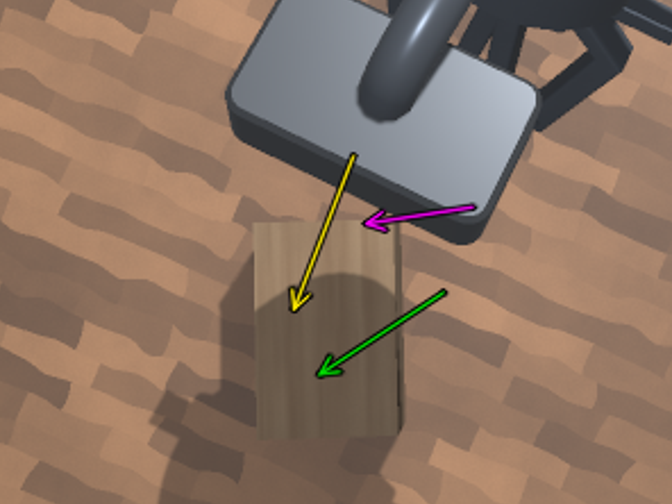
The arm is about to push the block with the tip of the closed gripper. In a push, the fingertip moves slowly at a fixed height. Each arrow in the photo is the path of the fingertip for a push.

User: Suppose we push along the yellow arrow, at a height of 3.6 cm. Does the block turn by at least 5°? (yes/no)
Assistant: yes
